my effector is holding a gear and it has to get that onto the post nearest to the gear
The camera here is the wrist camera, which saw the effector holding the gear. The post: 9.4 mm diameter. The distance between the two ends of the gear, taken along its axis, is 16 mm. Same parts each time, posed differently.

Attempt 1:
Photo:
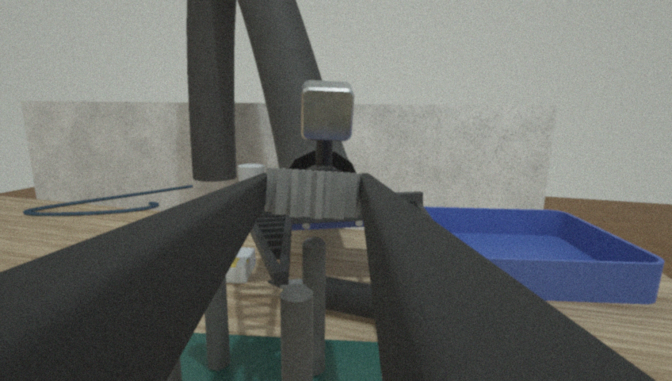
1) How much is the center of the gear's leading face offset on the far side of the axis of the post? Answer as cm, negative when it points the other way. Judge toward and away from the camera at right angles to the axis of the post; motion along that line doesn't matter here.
-0.4
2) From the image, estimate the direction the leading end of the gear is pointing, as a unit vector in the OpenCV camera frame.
[-0.06, 1.00, 0.05]

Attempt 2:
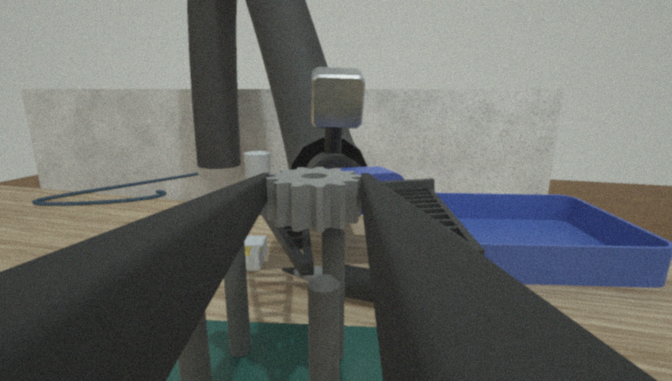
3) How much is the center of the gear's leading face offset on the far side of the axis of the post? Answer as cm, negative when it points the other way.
-0.4
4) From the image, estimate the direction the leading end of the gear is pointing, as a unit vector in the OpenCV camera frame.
[-0.01, 0.97, 0.25]
